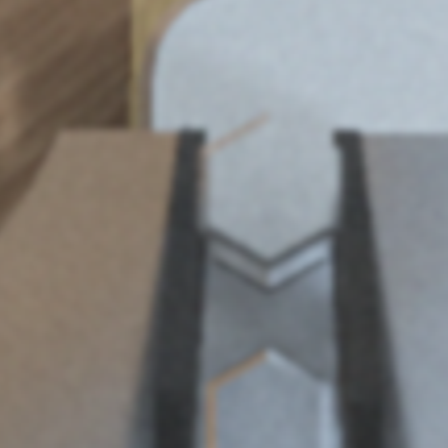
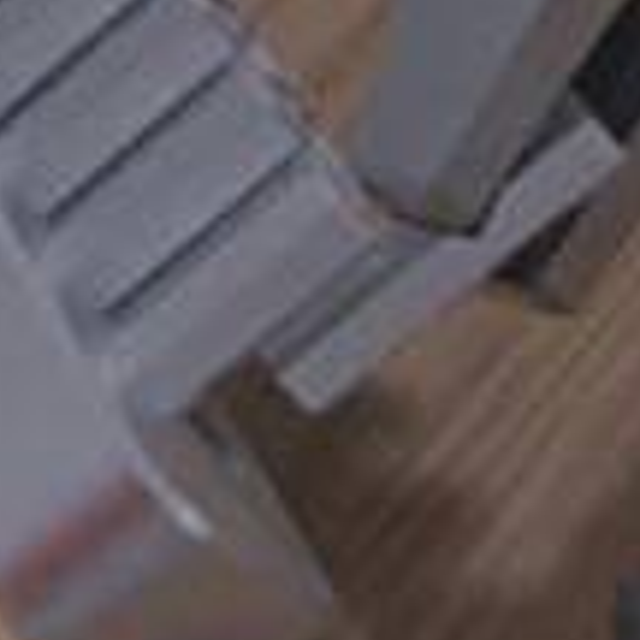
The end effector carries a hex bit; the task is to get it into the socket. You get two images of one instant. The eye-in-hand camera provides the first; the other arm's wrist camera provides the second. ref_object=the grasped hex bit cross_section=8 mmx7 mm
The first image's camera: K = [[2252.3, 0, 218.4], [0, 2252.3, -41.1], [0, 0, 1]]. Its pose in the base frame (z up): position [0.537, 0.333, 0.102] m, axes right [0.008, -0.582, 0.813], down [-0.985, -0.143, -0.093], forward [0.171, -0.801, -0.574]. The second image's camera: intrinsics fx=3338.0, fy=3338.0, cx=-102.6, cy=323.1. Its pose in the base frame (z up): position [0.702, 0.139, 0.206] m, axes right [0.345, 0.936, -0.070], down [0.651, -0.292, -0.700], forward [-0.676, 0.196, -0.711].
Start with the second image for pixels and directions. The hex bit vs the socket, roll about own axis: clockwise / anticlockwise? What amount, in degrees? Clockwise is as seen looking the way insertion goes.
0°
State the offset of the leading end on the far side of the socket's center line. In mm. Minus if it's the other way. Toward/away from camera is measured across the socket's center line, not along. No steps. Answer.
0.0
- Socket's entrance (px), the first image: (268, 230)
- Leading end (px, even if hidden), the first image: (268, 223)
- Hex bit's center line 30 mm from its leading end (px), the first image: (269, 189)
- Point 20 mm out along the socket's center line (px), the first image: (268, 212)
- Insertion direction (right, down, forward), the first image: [0.02, 0.17, 0.99]
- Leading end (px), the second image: (285, 381)
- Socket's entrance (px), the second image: (213, 439)
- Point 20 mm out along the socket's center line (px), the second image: (416, 271)
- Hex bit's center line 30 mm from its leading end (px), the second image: (596, 123)
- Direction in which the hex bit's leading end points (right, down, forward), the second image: [-0.73, 0.64, 0.24]
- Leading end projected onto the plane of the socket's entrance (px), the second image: (214, 439)
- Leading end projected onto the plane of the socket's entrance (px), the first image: (268, 229)
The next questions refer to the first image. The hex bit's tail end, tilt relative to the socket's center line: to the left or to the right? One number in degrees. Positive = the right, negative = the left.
0
